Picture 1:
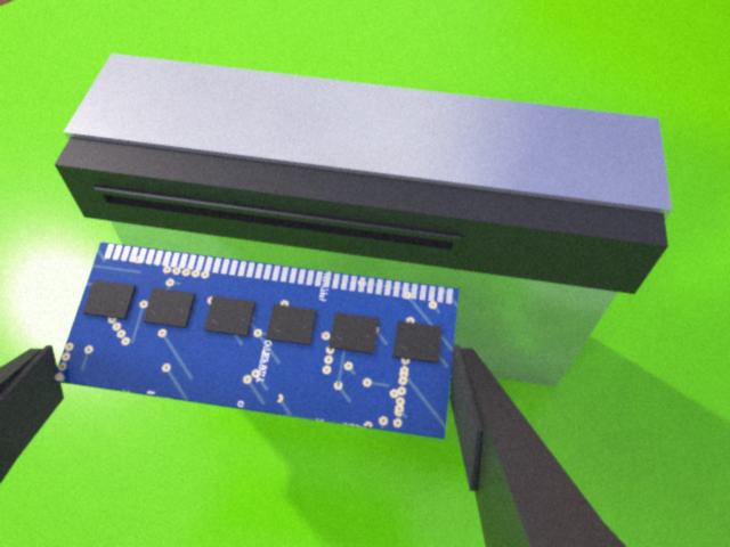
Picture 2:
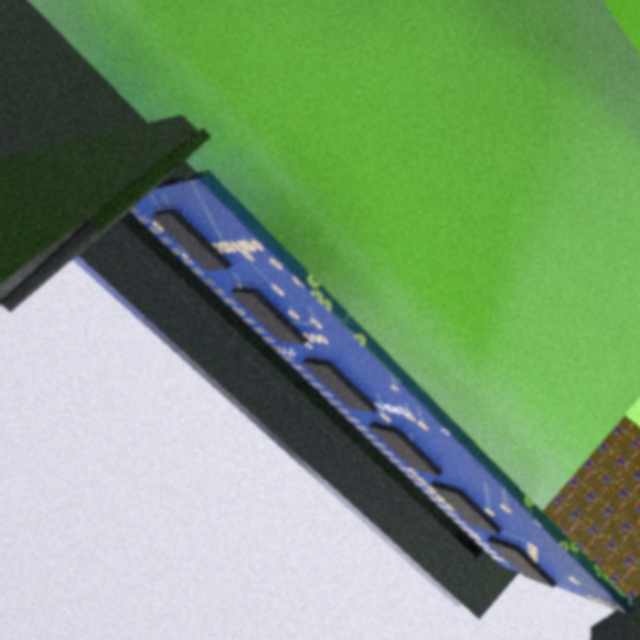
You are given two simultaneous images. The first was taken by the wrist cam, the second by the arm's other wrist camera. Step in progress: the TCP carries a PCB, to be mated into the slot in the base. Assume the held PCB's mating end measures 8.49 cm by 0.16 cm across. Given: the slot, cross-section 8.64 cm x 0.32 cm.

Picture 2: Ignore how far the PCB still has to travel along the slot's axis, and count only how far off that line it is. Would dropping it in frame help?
Yes
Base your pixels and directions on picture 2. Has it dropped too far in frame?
No
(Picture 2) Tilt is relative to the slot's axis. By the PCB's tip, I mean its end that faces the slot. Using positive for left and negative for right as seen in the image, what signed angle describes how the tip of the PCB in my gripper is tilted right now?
8°
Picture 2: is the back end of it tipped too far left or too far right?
right
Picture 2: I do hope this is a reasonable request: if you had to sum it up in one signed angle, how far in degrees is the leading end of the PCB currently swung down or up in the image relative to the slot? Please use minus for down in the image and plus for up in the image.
-8°
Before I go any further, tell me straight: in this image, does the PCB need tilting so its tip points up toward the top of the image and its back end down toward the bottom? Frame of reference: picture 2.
Yes
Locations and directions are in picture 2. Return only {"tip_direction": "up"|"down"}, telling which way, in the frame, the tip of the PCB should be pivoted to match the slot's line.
{"tip_direction": "up"}
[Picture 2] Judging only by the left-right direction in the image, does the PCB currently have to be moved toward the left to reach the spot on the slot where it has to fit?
No
